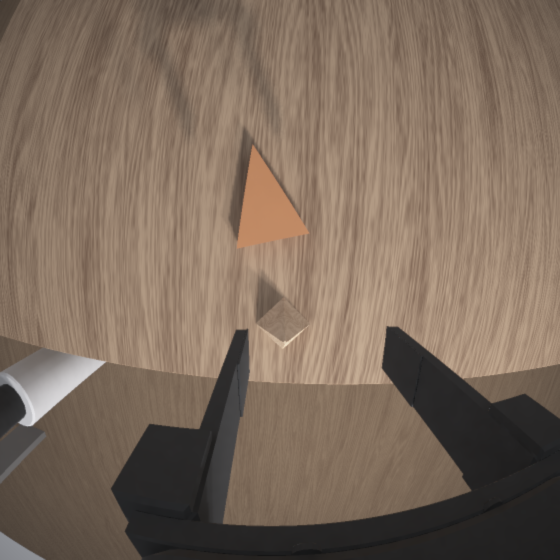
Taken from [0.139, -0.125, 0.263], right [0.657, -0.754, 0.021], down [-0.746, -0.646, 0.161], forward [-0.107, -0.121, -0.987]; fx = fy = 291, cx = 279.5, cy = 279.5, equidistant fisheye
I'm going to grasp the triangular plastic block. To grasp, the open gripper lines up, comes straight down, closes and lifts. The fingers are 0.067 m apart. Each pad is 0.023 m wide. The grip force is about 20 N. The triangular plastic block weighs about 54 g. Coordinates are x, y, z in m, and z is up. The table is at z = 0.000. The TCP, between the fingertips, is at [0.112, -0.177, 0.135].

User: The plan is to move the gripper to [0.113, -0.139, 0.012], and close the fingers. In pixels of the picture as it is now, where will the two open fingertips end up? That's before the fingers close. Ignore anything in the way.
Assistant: [228, 267] and [304, 266]

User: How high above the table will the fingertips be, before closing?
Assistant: 0.012 m

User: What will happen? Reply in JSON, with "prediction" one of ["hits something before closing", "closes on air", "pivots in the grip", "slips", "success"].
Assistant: {"prediction": "closes on air"}

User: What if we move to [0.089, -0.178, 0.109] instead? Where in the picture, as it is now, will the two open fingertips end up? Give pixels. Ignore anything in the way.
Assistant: [229, 361] and [343, 359]

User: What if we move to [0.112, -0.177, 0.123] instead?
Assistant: [250, 342] and [376, 339]

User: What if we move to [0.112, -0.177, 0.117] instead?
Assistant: [252, 337] and [374, 335]

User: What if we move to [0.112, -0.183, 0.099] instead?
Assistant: [261, 333] and [369, 331]
